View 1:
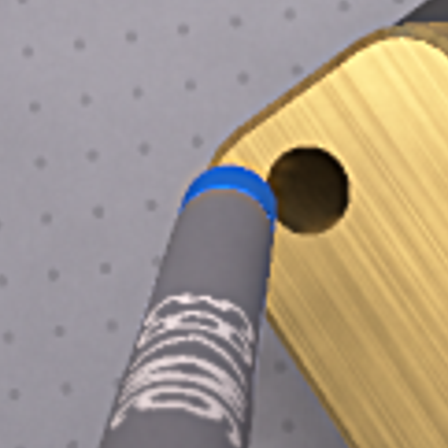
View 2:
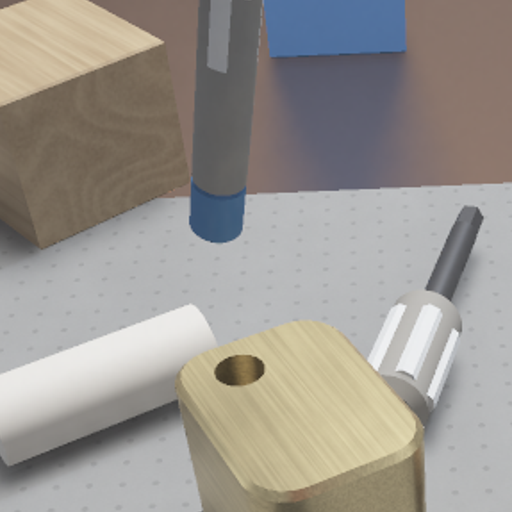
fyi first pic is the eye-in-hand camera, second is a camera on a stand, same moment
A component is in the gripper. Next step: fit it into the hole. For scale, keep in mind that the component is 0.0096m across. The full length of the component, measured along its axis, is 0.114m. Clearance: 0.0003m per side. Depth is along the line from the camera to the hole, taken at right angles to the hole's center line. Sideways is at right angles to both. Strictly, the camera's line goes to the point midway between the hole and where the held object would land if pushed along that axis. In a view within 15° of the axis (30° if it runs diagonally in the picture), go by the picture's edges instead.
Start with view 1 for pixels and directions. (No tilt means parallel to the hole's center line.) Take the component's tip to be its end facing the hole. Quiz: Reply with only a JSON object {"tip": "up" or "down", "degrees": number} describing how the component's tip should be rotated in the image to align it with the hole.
{"tip": "down", "degrees": 11}

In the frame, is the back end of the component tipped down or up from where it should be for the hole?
down

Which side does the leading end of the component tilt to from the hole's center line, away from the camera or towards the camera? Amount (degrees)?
away, 10°
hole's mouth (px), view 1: [307, 190]
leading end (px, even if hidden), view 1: [229, 210]
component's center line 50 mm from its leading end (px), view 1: [193, 368]
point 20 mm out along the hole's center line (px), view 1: [261, 208]
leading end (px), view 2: [215, 228]
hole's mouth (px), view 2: [239, 370]
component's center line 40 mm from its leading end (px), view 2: [229, 24]
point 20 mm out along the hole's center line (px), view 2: [225, 284]
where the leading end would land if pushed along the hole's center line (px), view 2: [239, 367]
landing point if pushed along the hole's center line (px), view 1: [305, 181]
